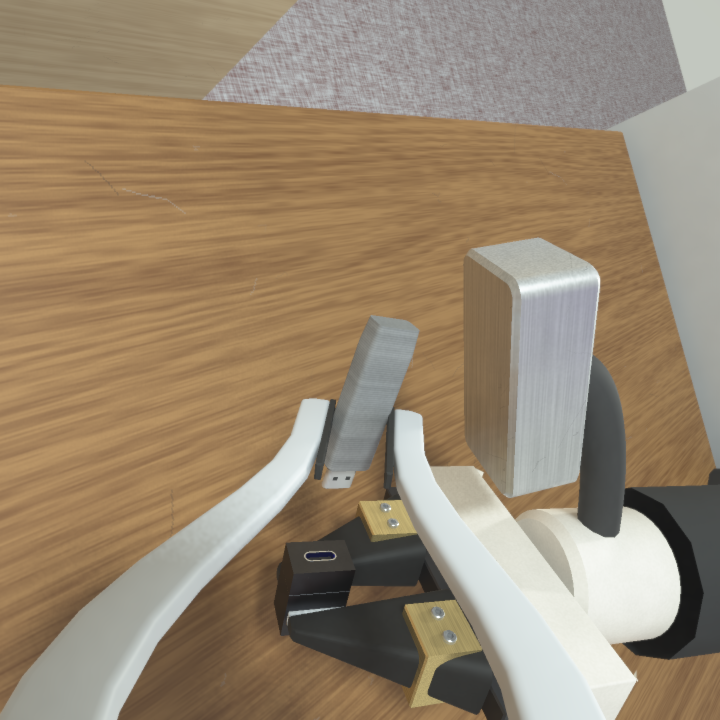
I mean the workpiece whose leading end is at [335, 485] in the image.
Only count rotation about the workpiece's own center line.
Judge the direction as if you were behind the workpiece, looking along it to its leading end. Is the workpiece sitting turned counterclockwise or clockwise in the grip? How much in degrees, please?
Counterclockwise, 31 deg
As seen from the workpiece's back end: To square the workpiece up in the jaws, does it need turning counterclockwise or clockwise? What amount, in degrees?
Clockwise, 31 deg
